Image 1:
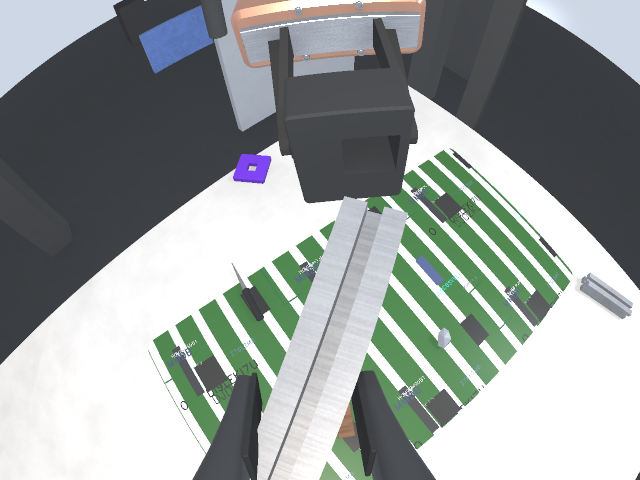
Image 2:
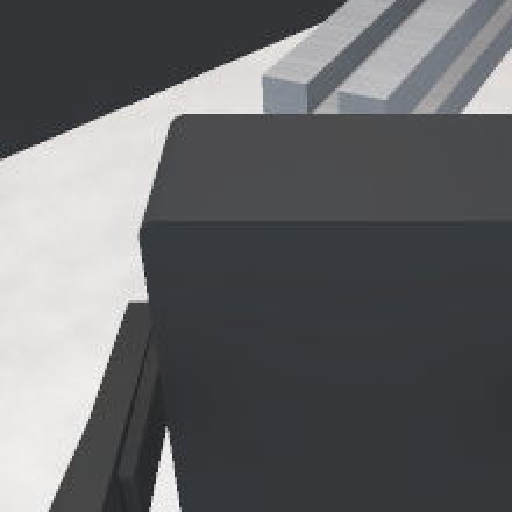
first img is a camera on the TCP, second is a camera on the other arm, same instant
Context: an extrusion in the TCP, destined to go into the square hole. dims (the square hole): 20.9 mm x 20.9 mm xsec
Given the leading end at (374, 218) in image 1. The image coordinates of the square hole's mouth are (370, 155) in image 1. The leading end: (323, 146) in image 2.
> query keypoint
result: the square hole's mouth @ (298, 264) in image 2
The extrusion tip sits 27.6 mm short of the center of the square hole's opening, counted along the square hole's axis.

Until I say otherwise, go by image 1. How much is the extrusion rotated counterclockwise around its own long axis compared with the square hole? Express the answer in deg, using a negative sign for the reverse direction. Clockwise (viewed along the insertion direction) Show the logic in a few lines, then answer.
Across its leading end, its midline runs from (345, 211) to (404, 227)
Matched to the square hole, that would run from (345, 211) to (404, 227)
So it's rolled about 0°
Answer: 0
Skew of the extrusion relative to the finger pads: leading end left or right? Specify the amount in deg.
22° right
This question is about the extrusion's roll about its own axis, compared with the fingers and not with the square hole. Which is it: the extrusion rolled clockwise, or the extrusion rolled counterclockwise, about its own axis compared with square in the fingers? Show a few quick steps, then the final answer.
Across its leading end, its midline runs from (345, 211) to (404, 227)
Square in the fingers, that would run from (346, 208) to (403, 229)
So it's rolled about 10° counterclockwise
Answer: counterclockwise
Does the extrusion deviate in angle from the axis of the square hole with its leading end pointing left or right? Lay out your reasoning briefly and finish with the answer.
Leading end at (374, 218)
50 mm back along its center line: (324, 369)
If it were straight, that would be at (393, 376)
The difference has a component of 68.5 px left
At about 3.51 px/mm, that's 68.5 / 3.51 = 19.5 mm
Its back end leans asin(19.5 / 50) = 23° that way, so its leading end points right
Answer: right
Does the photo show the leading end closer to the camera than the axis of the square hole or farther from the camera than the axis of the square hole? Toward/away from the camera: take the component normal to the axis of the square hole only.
closer
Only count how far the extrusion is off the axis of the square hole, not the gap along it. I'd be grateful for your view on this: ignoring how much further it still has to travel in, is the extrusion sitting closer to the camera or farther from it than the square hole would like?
closer
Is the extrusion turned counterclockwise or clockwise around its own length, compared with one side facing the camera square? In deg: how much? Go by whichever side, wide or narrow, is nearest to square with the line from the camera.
5° counterclockwise
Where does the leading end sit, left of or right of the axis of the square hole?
left
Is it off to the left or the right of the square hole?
left
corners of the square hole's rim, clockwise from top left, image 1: (341, 139), (400, 134), (395, 170), (344, 174)
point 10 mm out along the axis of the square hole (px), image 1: (374, 177)
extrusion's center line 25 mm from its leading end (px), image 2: (385, 80)
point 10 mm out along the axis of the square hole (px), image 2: (301, 220)
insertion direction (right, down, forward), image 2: [0.00, 0.58, -0.81]
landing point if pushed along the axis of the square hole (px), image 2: (315, 257)
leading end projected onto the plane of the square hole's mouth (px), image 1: (364, 154)
